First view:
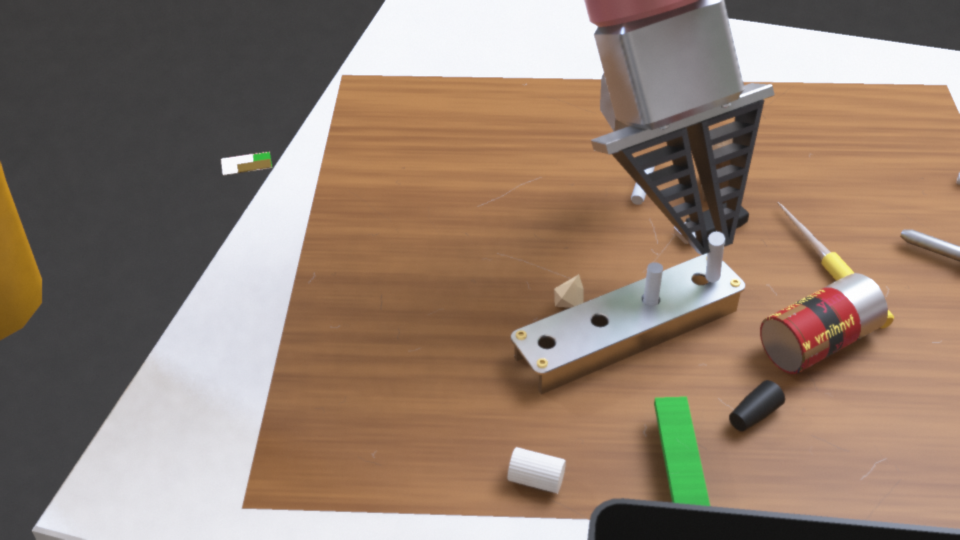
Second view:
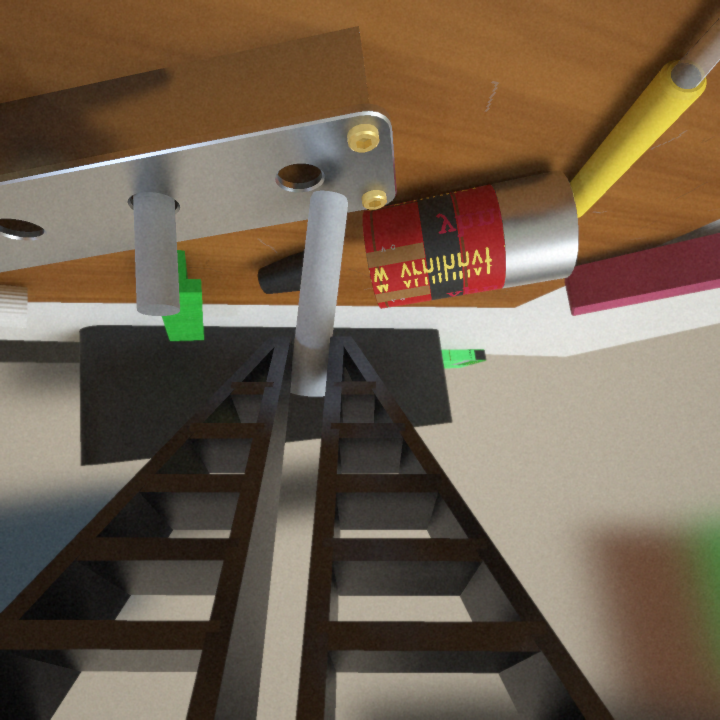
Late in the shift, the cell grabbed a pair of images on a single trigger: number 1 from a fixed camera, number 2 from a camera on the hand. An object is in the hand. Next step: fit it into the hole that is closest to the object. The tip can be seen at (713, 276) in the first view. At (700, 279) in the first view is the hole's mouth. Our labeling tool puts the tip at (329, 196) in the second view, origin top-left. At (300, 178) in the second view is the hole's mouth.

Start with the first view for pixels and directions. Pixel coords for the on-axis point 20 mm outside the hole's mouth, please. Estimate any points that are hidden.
(705, 252)
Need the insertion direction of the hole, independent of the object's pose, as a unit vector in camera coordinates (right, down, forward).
[0.01, 0.71, 0.70]
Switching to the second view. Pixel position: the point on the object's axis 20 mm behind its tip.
(319, 288)
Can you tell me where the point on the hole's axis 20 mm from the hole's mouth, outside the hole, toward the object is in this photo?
(309, 268)
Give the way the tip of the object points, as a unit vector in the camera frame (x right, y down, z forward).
[0.12, -0.99, -0.08]
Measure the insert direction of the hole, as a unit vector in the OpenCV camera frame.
[-0.12, -0.98, 0.17]
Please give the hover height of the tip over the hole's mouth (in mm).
3
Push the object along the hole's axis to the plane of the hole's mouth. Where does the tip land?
(328, 184)
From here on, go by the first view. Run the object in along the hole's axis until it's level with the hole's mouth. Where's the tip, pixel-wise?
(712, 280)
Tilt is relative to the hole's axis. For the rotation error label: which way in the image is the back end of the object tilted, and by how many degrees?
Left, 3°
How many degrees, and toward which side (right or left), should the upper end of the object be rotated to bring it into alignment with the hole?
3° to the right
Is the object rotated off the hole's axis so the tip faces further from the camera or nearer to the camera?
further
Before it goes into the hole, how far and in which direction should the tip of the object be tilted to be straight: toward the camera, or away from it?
19° toward the camera
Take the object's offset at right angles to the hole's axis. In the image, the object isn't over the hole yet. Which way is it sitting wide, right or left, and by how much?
Right, 7 mm
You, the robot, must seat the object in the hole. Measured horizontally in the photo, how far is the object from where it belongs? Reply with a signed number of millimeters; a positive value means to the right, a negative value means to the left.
+7 mm
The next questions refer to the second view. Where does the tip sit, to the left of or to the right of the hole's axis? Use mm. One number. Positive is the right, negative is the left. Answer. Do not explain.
6
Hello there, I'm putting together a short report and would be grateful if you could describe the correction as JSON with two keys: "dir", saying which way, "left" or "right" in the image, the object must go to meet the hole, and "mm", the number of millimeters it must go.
{"dir": "left", "mm": 6}
